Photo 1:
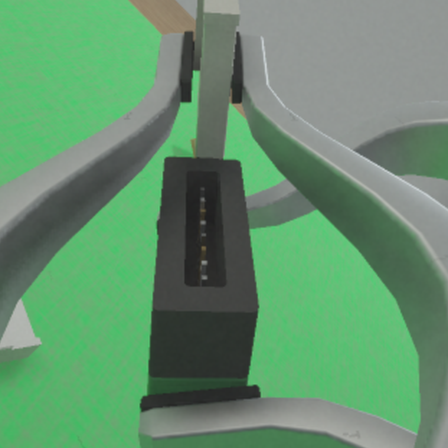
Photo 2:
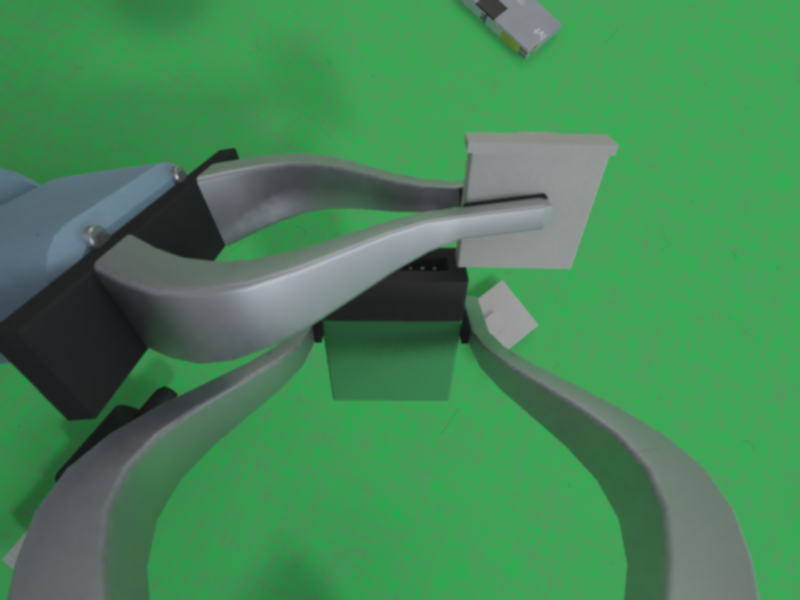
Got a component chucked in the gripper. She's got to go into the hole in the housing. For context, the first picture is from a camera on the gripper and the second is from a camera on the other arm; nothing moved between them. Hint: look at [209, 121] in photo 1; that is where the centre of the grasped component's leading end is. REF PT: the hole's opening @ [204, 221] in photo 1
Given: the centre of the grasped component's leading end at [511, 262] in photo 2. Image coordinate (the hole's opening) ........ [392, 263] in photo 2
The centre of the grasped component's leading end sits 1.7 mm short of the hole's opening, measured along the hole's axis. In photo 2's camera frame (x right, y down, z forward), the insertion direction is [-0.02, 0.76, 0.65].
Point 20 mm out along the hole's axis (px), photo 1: [214, 113]
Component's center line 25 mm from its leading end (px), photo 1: [219, 8]
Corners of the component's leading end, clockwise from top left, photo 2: [454, 254], [564, 256], [571, 269], [457, 267]
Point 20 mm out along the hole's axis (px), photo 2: [392, 186]
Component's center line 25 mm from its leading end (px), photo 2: [534, 160]
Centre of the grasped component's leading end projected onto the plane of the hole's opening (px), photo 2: [510, 267]
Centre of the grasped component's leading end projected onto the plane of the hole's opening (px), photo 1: [209, 128]
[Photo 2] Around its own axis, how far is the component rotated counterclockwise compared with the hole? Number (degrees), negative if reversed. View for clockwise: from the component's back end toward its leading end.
-1
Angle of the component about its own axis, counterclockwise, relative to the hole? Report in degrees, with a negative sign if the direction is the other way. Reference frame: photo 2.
-1
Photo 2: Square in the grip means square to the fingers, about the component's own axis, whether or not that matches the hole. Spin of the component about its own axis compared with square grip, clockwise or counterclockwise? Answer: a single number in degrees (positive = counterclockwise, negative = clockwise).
0
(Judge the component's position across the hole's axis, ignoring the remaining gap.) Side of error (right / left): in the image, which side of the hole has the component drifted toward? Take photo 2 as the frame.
Right
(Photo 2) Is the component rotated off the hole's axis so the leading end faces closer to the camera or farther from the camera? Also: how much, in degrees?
0°
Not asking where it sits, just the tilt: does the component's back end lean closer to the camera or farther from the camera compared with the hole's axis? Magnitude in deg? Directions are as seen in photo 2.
0°
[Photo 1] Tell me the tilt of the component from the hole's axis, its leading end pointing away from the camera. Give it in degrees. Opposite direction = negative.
1
